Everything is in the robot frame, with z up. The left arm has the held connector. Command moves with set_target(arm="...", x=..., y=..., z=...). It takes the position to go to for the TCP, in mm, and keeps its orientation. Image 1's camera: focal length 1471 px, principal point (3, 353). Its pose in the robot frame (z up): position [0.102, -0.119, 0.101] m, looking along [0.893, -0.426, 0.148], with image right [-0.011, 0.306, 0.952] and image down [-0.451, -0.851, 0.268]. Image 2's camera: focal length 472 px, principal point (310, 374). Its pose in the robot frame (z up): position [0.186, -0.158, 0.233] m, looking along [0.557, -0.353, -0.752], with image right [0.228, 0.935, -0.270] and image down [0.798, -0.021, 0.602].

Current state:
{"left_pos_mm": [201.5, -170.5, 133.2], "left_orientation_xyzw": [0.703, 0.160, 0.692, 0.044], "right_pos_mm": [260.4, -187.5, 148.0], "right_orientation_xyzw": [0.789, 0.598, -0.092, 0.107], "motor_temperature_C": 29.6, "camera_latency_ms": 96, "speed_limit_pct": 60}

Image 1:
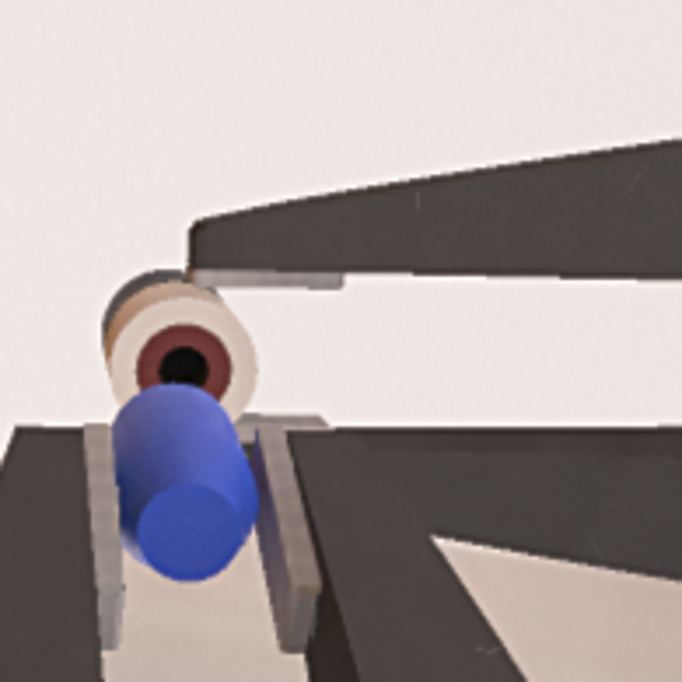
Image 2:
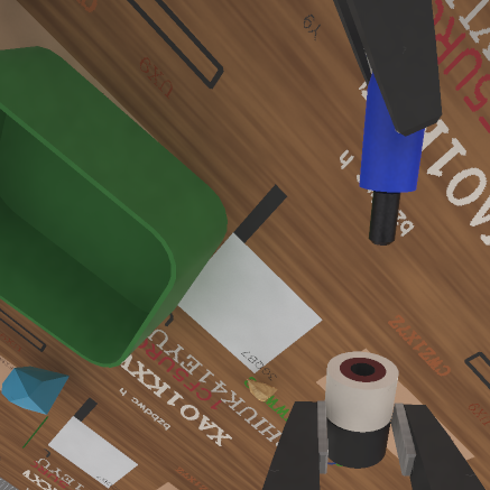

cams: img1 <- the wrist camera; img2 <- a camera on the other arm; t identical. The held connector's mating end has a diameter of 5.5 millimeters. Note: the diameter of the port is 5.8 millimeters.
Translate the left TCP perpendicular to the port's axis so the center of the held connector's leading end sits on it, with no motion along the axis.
set_target(arm="left", x=200.9, y=-170.5, z=137.9)

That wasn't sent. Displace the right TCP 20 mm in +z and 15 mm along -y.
set_target(arm="right", x=260.4, y=-202.5, z=168.0)
